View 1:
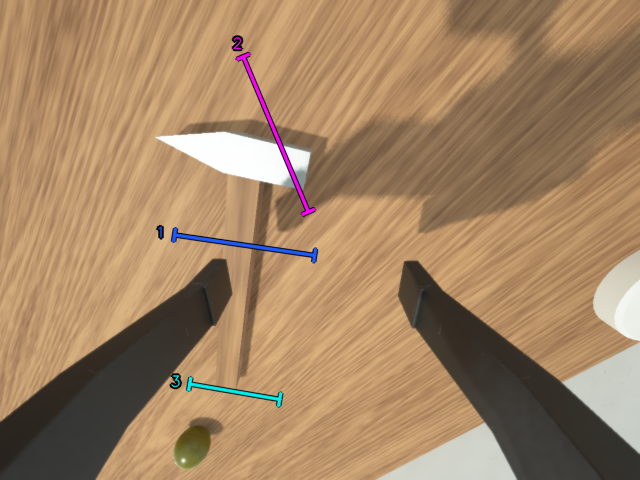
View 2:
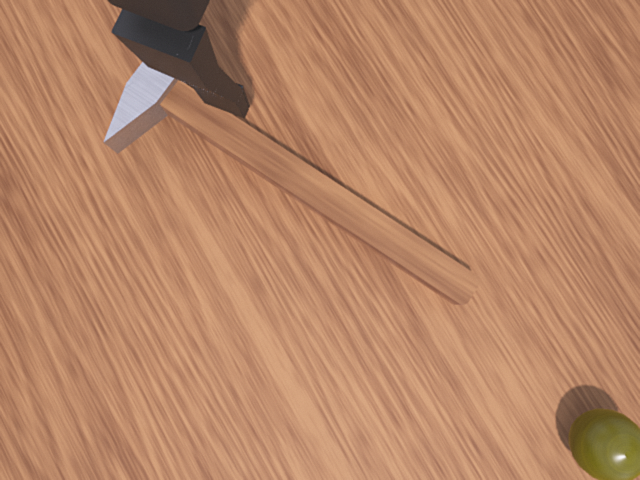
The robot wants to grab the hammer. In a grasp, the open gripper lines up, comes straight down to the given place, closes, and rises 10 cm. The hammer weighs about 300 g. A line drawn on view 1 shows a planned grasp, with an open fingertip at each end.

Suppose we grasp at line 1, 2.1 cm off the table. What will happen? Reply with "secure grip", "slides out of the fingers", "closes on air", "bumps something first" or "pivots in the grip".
closes on air
